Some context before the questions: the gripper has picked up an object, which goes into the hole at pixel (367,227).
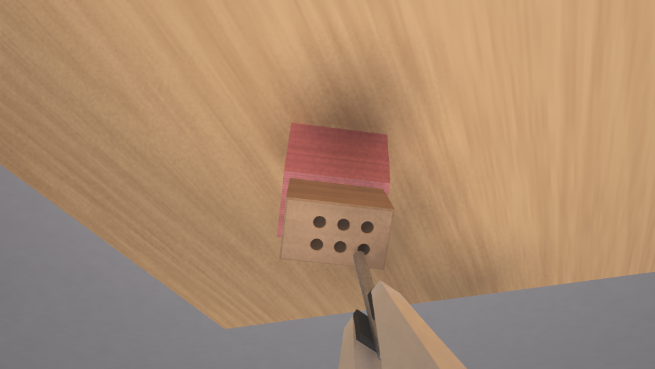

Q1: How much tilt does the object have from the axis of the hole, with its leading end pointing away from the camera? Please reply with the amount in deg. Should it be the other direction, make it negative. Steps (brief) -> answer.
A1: If it were straight, the object would be seen about 25° from end-on
It's seen about 30° from end-on
Its rear end leans 30 - 25 = 5° further from the camera, so its leading end points nearer to the camera
Answer: -5
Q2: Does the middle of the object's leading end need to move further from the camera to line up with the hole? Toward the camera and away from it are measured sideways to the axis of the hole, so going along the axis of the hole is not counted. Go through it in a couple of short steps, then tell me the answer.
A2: Leading end at (358,255), hole at (367,227)
Gap along the axis ≈ 8.6 mm
Pushed straight in, it lands at (356,246)
Its miss has a component of 15.6 px further from the camera
Scale that way ≈ 2.37 px/mm
Offset = 15.6 / 2.37 = 6.6 mm
Answer: no
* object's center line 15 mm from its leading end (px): (364,277)
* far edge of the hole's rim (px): (368,233)
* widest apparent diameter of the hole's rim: 12 px
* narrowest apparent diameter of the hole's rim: 12 px
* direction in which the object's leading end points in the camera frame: [-0.08, -0.34, 0.94]
